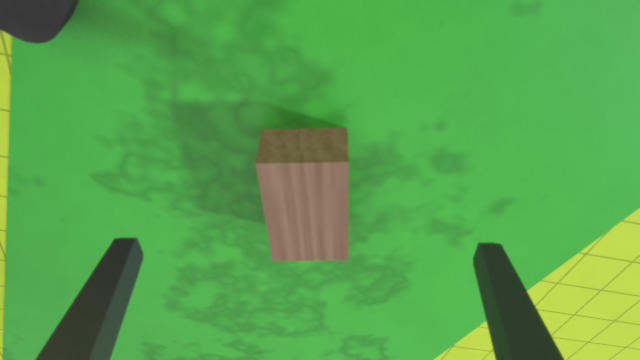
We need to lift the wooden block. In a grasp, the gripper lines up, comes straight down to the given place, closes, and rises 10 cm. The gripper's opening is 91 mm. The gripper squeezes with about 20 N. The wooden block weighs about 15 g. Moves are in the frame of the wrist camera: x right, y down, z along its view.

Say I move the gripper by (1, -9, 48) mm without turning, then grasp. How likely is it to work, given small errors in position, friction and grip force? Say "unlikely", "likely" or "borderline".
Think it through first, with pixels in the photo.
Open fingertips: (189, 204) and (436, 207)
Their height above the table: 7 mm
Way in: clear.
The fingers overlap it by 10 mm from their tips.
Width at the pads: 28 mm
Once gripped, the pads press on it head-on.
Weight: about 15 g
Center of mass: (307, 198), 5 mm horizontally from the middle of where it's gripped
The pads can hold that.
Answer: likely
